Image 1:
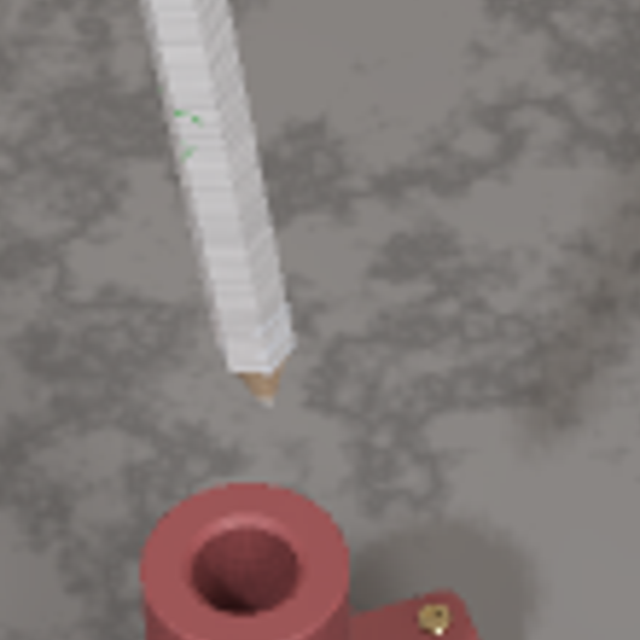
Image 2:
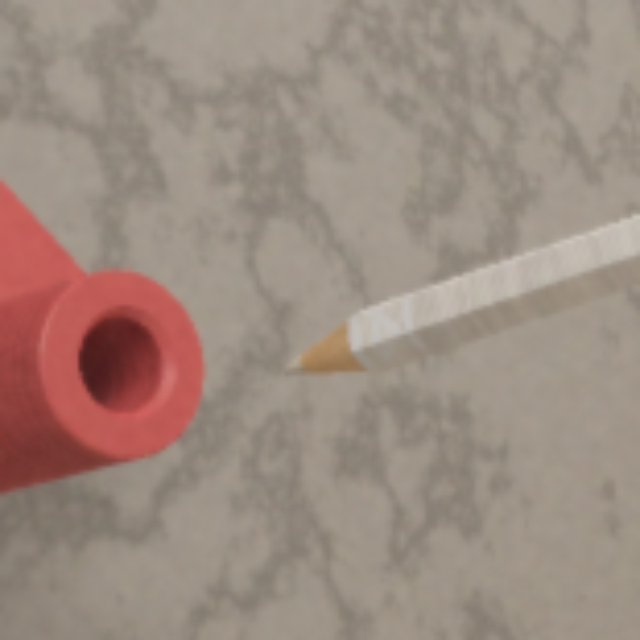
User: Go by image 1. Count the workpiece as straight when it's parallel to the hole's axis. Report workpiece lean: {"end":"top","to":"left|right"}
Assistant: {"end":"top","to":"left"}
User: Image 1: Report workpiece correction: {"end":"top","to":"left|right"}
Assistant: {"end":"top","to":"right"}
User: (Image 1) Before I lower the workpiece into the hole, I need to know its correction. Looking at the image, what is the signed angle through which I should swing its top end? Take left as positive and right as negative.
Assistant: -6°
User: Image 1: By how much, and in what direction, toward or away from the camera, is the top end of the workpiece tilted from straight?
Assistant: 2° toward the camera
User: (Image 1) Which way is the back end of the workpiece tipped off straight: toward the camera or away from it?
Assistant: The back end is tipped toward the camera.
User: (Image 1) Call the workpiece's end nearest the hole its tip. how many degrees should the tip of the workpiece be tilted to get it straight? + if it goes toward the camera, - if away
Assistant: +2°
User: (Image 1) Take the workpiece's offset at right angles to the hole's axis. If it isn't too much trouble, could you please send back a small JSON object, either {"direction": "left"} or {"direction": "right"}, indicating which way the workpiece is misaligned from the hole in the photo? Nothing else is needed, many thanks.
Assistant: {"direction": "right"}
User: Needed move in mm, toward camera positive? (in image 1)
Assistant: 6 mm
